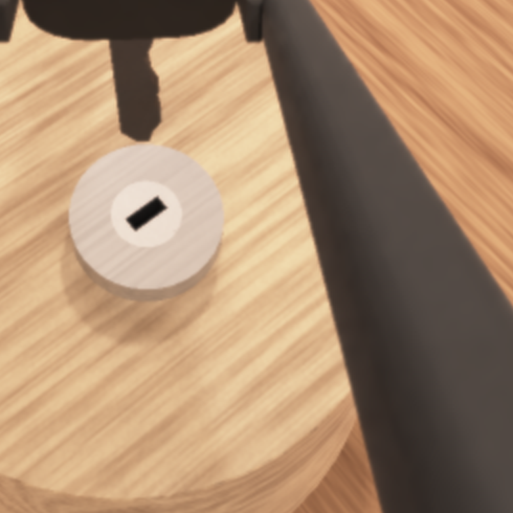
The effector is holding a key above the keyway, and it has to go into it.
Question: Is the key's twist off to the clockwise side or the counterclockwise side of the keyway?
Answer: clockwise
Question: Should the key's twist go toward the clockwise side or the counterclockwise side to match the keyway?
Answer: counterclockwise
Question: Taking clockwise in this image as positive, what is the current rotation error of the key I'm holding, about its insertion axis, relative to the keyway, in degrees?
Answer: +37°
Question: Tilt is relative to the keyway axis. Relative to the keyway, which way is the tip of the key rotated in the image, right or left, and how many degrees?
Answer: Right, 3 degrees
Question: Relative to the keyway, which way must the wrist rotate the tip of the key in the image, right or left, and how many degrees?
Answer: Left, 3 degrees
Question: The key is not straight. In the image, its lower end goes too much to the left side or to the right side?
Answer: right
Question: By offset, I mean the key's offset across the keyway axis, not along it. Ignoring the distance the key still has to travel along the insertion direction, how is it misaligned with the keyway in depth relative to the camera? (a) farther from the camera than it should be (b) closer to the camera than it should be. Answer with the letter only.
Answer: b
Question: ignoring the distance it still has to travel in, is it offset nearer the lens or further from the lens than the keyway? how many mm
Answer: nearer the lens, 6 mm
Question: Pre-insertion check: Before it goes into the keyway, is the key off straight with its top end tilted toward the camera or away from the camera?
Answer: Its top end is tilted 3° toward the camera.
